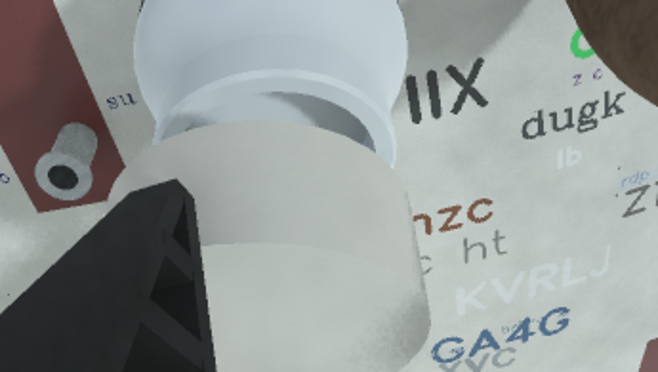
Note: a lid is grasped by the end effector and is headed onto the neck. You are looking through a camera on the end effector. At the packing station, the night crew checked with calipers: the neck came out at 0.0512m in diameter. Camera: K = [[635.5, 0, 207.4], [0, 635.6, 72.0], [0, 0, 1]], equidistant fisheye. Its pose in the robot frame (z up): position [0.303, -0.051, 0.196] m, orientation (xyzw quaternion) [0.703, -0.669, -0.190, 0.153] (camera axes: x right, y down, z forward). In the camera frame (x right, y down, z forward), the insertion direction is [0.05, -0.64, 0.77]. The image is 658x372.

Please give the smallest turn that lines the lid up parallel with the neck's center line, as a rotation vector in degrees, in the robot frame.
[1, -2, 0]
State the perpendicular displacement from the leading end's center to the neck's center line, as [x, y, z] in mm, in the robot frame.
[-3.2, -3.9, -0.8]
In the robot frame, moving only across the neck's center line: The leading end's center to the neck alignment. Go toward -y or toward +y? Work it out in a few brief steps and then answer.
Move to the right ≈ 3.5 mm, along [0.10, -0.99, 0.00]
Move further from the camera ≈ 3.7 mm, along [-0.97, -0.10, -0.21]
y: 3.5 × -0.99 + 3.7 × -0.1 = -3.8 mm
So: -y
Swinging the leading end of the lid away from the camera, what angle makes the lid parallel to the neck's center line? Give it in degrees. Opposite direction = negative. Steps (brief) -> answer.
Leading end at (258, 231)
20 mm back along its center line: (256, 326)
If it were straight, that would be at (258, 328)
The difference has a component of 1.8 px nearer to the camera
At about 2.72 px/mm, that's 1.8 / 2.72 = 0.7 mm
Its tail end leans asin(0.7 / 20) = 2° that way, so its leading end points further from the camera
So: -2
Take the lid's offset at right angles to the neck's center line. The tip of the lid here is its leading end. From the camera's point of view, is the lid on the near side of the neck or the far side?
The near side.
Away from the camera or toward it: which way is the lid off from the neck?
toward
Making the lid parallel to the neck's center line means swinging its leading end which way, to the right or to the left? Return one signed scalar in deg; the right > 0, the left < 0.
-1
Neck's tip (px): (275, 167)
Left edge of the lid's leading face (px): (109, 229)
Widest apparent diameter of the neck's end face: 236 px
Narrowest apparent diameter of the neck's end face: 158 px
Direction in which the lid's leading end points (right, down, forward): [0.06, -0.62, 0.78]
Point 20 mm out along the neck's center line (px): (277, 247)
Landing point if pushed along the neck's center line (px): (257, 156)
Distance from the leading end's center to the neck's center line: 5.1 mm
